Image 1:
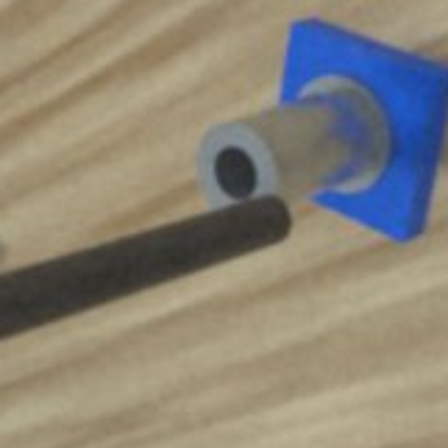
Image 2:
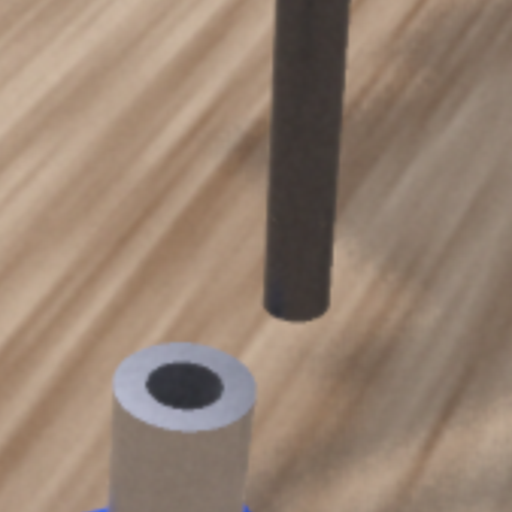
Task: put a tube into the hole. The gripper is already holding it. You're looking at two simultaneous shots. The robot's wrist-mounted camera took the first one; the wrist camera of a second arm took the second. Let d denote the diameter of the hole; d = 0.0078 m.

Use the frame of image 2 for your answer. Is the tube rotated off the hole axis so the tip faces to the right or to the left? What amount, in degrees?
3 deg right
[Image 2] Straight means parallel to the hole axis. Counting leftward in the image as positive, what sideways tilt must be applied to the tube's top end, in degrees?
-3°
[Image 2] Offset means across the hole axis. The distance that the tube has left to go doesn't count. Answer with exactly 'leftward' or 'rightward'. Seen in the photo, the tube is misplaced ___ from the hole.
rightward
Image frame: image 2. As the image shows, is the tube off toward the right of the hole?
Yes
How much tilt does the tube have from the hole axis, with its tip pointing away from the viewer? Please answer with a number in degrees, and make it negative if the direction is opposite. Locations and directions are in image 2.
-1
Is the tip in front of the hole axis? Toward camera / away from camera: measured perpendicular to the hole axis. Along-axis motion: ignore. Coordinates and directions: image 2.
no
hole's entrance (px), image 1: (235, 173)
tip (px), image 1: (271, 218)
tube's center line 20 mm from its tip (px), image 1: (162, 254)
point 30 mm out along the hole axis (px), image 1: (75, 232)
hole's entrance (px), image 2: (184, 385)
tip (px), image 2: (296, 303)
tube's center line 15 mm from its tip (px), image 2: (303, 169)
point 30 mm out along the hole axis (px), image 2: (206, 117)
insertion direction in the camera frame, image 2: [-0.05, 0.72, 0.69]
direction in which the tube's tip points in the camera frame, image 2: [0.00, 0.74, 0.67]
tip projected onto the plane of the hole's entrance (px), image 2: (289, 358)
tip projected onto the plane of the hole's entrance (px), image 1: (303, 205)
